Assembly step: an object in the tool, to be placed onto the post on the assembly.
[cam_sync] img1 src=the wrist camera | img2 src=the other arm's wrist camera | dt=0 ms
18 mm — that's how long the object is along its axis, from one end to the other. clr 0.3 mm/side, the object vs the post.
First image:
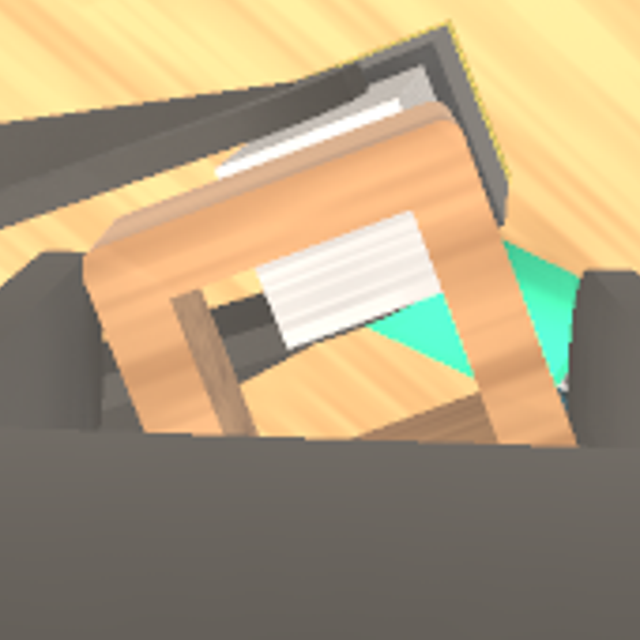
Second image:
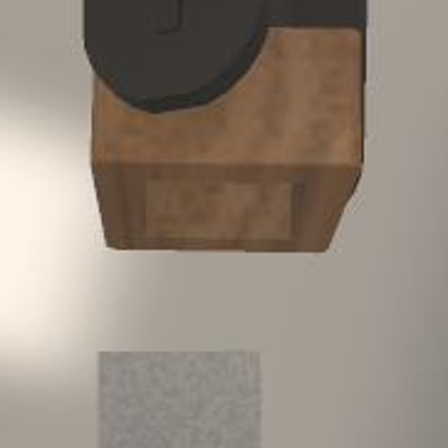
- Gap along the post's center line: 20.4 mm
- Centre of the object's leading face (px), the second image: [220, 212]
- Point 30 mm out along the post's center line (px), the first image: [304, 285]
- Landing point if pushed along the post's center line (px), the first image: [359, 279]
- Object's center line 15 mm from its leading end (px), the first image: [335, 364]
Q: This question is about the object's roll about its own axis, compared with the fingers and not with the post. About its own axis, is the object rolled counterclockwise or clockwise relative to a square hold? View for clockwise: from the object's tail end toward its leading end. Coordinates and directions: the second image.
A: Counterclockwise
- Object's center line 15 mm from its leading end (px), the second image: [222, 109]
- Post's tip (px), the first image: [341, 225]
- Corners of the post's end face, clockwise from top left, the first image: [214, 169], [397, 98], [470, 282], [287, 349]
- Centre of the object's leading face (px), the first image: [337, 325]
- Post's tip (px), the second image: [177, 361]
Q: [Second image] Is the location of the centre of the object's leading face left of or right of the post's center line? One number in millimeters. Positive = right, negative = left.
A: 6.0
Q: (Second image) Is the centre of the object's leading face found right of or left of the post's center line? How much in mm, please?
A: Right, 6.0 mm
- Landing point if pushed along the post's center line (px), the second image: [221, 360]
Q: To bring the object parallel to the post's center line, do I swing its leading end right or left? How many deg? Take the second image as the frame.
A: Right, 1°
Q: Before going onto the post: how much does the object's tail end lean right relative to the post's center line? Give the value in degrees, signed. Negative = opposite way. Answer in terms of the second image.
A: 1
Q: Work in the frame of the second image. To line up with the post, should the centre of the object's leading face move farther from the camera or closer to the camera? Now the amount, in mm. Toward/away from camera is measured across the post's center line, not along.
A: Farther, 0.2 mm
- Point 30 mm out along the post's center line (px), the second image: [176, 144]
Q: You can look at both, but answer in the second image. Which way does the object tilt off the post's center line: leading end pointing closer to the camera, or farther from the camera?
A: Closer
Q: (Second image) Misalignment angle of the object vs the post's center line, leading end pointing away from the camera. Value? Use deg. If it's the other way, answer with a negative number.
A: -6
